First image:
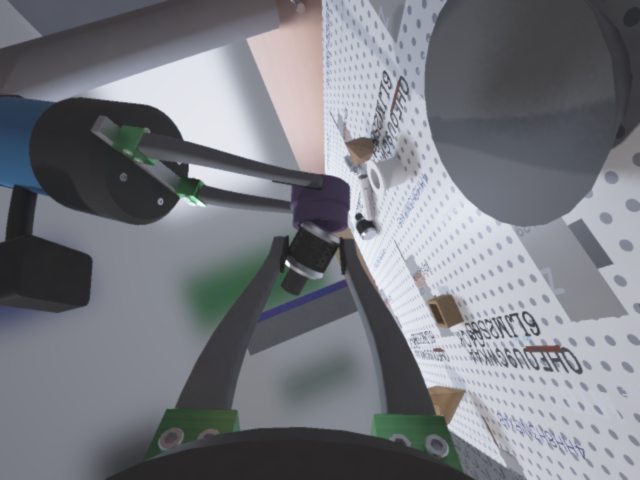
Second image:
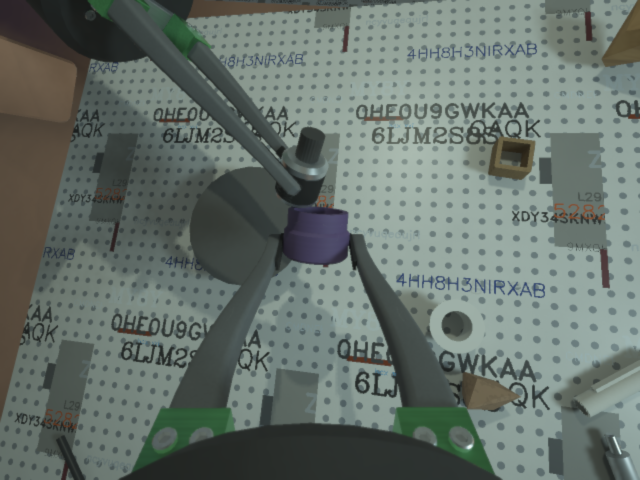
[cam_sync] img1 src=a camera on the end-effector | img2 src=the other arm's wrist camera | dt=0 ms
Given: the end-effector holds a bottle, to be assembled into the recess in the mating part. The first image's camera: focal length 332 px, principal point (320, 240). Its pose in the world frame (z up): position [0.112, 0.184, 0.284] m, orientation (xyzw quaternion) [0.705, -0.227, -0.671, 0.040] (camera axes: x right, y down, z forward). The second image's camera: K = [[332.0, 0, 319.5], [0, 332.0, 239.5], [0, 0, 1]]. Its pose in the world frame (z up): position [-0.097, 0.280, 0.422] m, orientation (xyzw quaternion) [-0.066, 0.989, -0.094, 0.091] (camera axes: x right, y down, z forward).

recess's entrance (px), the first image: (320, 226)
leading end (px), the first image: (323, 229)
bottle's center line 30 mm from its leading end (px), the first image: (295, 280)
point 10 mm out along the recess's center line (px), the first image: (319, 243)
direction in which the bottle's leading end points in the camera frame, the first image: [0.49, -0.87, -0.09]
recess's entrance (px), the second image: (318, 210)
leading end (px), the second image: (295, 196)
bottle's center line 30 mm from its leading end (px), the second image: (310, 145)
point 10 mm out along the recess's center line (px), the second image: (319, 190)
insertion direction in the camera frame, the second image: [-0.07, 0.97, 0.22]
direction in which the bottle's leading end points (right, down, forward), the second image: [-0.27, 0.67, 0.69]
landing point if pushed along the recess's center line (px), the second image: (294, 207)
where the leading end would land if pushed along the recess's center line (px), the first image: (323, 218)

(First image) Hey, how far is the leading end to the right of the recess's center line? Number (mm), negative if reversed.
1.8

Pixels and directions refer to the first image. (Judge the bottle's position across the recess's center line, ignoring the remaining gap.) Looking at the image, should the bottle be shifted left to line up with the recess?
Yes

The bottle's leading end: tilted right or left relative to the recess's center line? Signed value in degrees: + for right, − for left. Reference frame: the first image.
28

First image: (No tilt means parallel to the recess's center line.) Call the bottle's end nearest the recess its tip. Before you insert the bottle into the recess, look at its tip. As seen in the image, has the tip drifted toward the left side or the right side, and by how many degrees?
The right side, 28 degrees

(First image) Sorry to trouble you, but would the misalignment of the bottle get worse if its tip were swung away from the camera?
No

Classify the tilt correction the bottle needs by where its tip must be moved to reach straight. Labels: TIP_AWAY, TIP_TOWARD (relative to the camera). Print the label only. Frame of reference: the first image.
TIP_AWAY

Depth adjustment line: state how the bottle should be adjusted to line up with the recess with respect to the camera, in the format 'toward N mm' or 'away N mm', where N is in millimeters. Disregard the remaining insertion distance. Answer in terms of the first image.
away 12.9 mm
